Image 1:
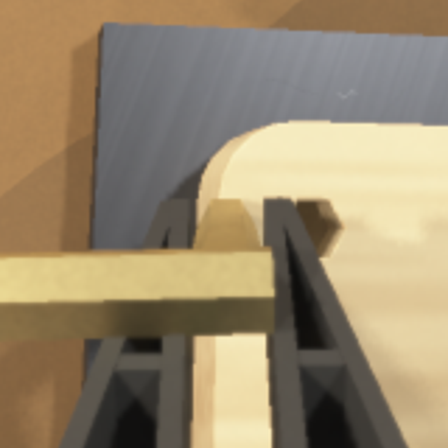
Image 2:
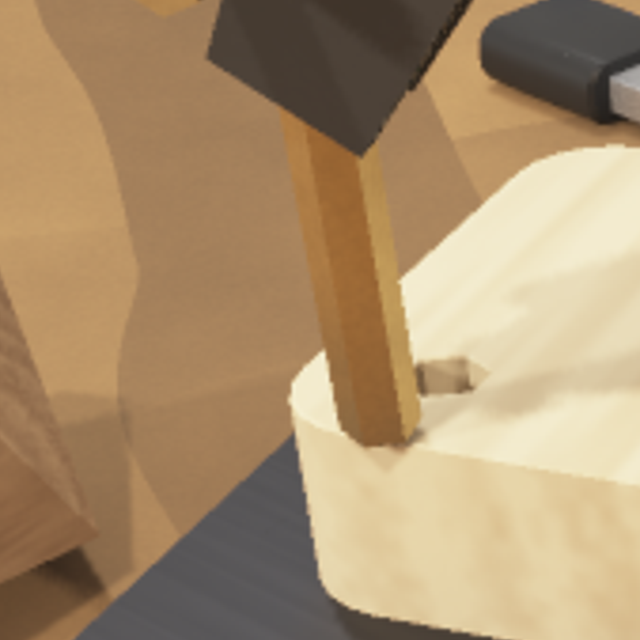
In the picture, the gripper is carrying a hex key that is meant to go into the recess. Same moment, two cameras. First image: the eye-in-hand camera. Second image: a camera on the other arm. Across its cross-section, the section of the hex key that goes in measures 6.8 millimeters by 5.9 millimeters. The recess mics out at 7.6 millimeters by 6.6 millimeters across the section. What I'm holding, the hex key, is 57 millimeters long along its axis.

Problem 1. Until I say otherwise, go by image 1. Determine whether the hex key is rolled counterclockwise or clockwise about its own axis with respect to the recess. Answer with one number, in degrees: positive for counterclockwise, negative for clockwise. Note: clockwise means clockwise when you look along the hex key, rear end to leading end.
3

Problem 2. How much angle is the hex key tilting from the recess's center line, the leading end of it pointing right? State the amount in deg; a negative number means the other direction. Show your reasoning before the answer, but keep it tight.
Leading end at (226, 224)
50 mm back along its center line: (227, 284)
If it were straight, that would be at (325, 234)
The difference has a component of 96.8 px left
At about 12.3 px/mm, that's 96.8 / 12.3 = 7.9 mm
Its rear end leans asin(7.9 / 50) = 9° that way, so its leading end points right
Final answer: 9

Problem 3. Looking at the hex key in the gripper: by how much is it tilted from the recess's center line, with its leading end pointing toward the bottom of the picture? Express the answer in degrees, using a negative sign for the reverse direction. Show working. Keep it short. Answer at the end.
Leading end at (226, 224)
50 mm back along its center line: (227, 284)
If it were straight, that would be at (325, 234)
The difference has a component of 49.4 px toward the bottom of the picture
At about 13.23 px/mm, that's 49.4 / 13.23 = 3.7 mm
Its rear end leans asin(3.7 / 50) = 4° that way, so its leading end points toward the top of the picture
Final answer: -4

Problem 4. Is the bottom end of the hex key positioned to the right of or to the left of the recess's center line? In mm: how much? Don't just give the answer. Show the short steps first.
Leading end at (226, 224), recess at (313, 228)
Gap along the axis ≈ 0.6 mm
Pushed straight in, it lands at (225, 224)
Its miss has a component of 88.2 px left
Scale that way ≈ 8.29 px/mm
Offset = 88.2 / 8.29 = 10.6 mm
Final answer: 10.6 mm left
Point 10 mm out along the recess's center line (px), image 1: (334, 230)
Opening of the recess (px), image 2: (445, 374)
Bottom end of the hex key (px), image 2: (381, 426)
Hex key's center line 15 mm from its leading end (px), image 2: (355, 279)
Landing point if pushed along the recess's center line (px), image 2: (382, 433)
